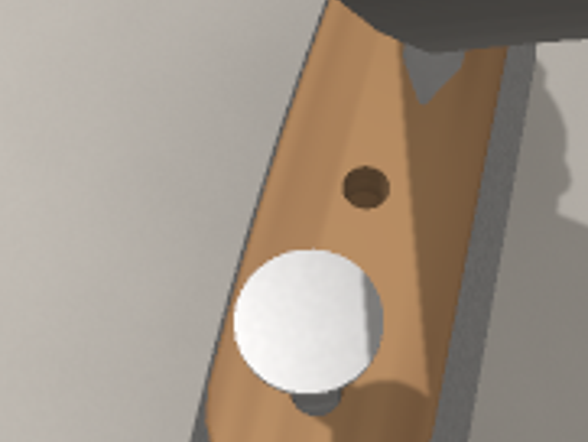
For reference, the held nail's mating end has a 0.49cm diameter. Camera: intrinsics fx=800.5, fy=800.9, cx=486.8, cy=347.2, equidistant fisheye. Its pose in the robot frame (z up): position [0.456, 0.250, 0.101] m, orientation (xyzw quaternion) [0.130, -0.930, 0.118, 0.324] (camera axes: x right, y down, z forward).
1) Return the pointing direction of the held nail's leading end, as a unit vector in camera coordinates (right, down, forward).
[-0.18, 0.23, 0.95]
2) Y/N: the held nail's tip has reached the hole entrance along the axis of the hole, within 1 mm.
no
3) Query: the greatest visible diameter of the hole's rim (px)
48 px
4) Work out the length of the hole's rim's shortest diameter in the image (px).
42 px
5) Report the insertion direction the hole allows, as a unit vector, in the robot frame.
[-0.49, 0.00, -0.87]
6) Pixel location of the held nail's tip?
[422, 101]
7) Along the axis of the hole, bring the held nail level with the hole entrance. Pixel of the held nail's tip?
[405, 186]
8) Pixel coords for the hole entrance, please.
[366, 187]
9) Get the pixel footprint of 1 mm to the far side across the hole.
8.3
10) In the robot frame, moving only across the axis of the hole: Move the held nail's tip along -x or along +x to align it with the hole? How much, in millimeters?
+x, 3.6 mm
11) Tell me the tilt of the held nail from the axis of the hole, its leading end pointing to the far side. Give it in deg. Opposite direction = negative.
+2
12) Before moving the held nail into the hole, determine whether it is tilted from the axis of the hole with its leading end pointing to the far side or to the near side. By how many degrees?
far side, 2°
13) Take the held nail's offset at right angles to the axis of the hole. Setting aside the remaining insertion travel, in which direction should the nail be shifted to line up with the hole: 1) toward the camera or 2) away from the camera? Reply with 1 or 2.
1
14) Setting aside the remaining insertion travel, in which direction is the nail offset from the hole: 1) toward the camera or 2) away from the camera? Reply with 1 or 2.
2
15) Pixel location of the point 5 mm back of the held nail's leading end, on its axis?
[429, 71]
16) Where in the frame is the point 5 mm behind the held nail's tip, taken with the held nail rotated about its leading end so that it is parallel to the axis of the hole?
[429, 68]
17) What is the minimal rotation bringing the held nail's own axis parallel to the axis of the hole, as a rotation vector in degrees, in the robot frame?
[2, 1, -1]
